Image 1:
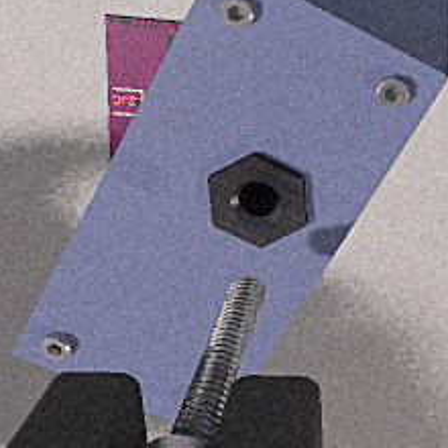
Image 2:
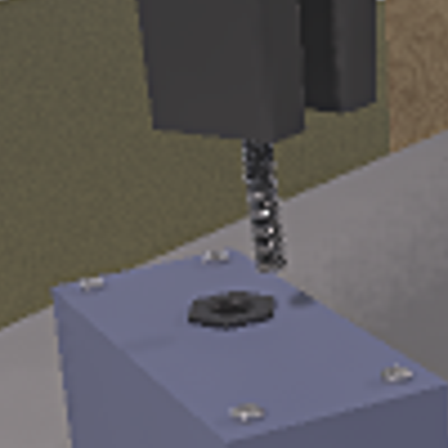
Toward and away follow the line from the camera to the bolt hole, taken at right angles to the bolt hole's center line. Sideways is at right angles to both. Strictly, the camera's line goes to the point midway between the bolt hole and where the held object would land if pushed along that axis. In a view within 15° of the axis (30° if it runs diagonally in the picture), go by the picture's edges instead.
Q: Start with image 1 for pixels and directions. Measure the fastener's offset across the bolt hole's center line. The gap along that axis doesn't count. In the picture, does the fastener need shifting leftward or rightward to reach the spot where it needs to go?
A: It needs shifting leftward.
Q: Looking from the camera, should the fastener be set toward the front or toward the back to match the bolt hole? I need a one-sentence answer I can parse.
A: It should be set toward the front.
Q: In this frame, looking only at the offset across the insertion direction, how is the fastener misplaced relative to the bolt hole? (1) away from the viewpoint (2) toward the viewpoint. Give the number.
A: 1
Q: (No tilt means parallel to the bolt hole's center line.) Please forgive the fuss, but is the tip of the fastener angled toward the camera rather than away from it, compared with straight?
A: No
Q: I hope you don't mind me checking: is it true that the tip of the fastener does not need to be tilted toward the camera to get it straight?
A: No
